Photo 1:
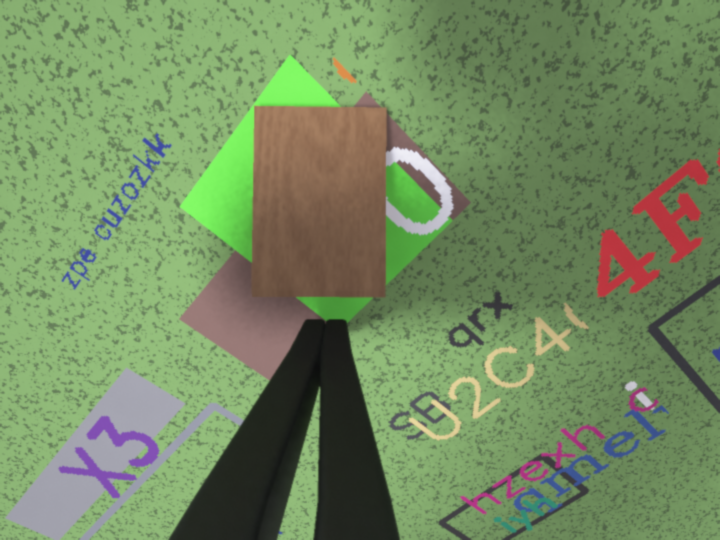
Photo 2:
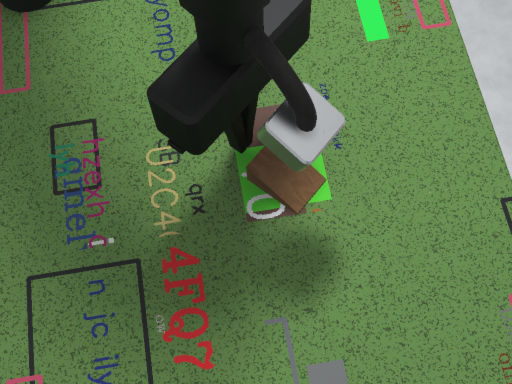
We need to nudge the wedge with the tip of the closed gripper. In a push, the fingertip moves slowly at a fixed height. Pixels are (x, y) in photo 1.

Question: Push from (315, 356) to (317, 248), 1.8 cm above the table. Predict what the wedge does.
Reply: It slides along with almost no turn.
